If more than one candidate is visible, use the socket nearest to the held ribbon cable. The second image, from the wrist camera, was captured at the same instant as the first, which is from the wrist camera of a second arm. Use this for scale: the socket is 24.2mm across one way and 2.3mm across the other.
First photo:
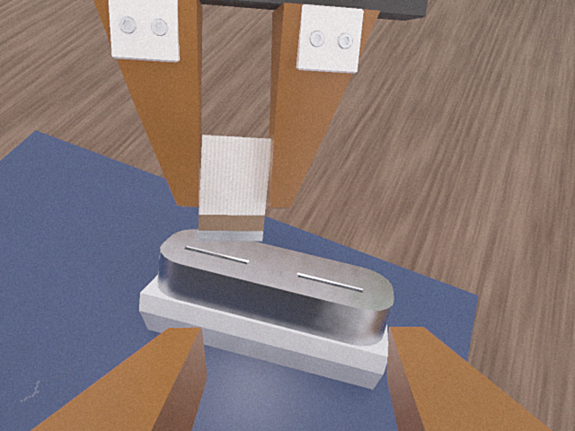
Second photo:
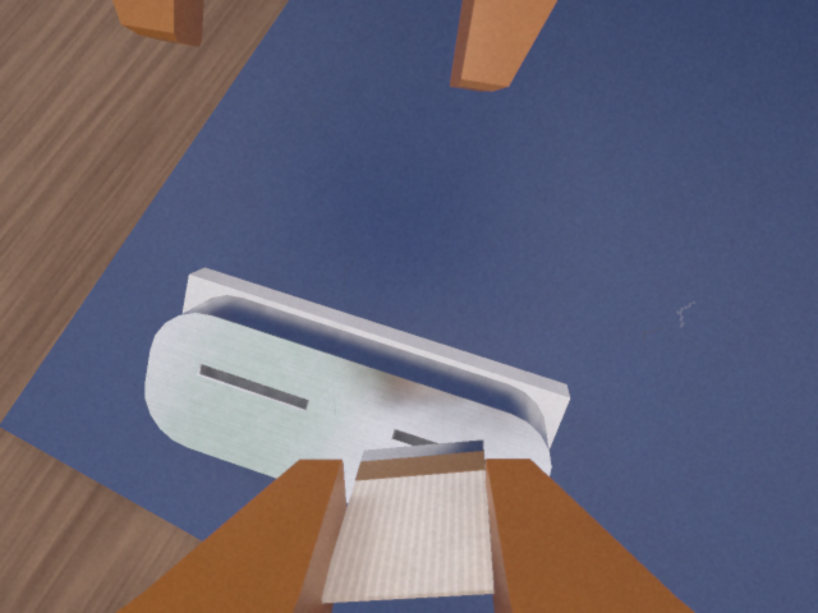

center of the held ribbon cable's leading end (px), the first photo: (230, 240)
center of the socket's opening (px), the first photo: (216, 254)
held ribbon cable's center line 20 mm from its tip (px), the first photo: (234, 187)
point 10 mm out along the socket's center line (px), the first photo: (219, 230)
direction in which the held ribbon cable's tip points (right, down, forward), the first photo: [-0.11, 0.93, 0.34]
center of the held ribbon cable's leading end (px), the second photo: (423, 447)
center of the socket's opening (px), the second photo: (449, 453)
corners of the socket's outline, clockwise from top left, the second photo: (395, 430), (507, 467), (504, 477), (392, 439)
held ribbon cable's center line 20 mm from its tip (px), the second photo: (415, 513)
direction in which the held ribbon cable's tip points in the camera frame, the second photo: [0.09, -0.29, 0.95]
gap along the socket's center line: 10 mm
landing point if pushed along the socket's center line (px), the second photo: (429, 424)
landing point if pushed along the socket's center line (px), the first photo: (227, 264)
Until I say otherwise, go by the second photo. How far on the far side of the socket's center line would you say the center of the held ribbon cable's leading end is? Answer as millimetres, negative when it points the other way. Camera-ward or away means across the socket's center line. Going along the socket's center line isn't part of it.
-6
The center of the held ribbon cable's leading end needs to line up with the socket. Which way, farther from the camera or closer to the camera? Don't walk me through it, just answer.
farther
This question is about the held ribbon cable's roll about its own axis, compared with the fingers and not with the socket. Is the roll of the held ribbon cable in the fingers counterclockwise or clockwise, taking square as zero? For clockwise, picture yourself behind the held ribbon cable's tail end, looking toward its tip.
counterclockwise
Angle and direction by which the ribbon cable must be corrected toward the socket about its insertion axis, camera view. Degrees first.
24° clockwise
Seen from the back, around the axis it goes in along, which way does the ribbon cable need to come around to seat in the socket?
Clockwise
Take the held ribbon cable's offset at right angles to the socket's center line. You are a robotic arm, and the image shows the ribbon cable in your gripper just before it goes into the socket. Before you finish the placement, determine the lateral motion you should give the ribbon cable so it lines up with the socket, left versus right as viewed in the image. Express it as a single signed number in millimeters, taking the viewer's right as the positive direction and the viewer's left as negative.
+5 mm
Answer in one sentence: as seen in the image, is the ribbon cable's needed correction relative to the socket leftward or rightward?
Its needed correction is rightward.
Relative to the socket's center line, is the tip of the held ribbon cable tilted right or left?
left
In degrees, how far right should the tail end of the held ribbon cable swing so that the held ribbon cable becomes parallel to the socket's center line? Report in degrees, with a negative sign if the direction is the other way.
-4
